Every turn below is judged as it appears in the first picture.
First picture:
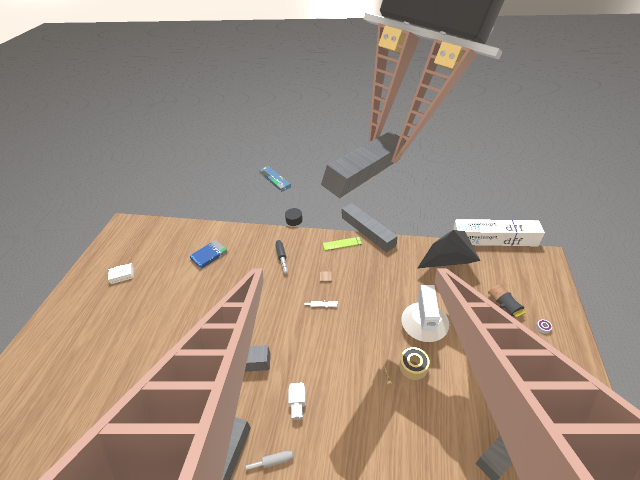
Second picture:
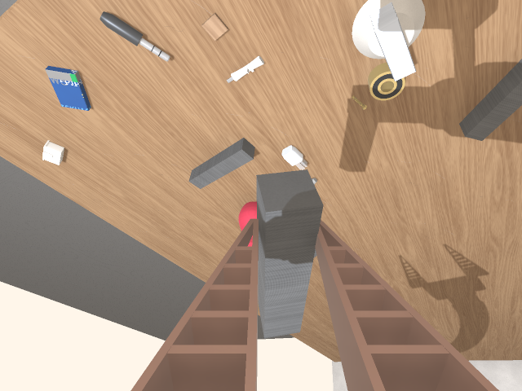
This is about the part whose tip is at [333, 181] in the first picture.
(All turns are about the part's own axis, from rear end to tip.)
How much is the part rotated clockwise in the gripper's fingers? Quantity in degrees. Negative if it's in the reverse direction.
10
